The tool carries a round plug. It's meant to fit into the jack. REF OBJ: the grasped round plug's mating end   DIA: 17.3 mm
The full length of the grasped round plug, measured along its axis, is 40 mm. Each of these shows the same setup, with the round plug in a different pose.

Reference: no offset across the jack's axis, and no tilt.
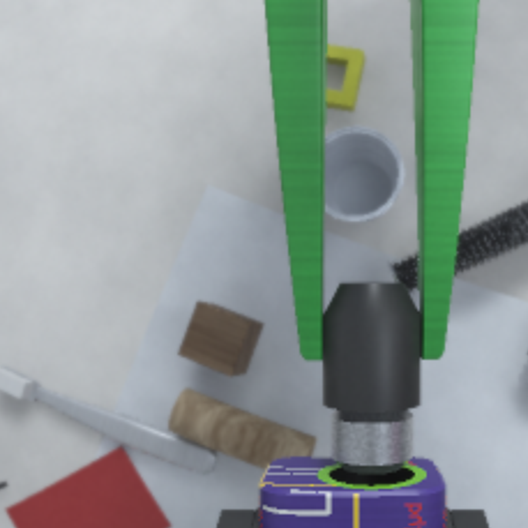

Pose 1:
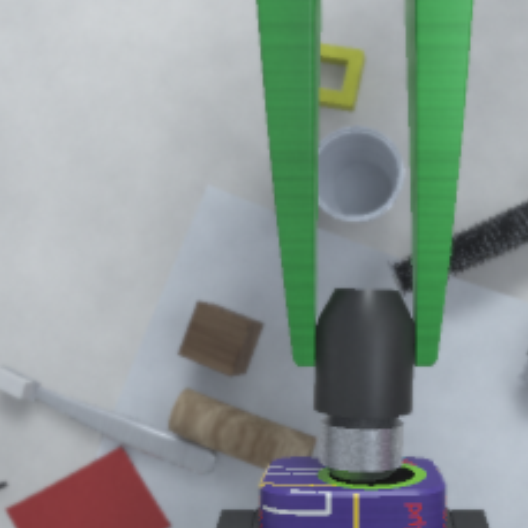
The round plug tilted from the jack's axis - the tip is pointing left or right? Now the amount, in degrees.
2.0° left
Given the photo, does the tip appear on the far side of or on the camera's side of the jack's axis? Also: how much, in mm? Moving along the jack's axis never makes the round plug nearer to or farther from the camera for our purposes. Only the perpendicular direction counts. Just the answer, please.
1 mm to the camera's side
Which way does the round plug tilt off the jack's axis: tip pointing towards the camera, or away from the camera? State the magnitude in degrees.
1.6° towards
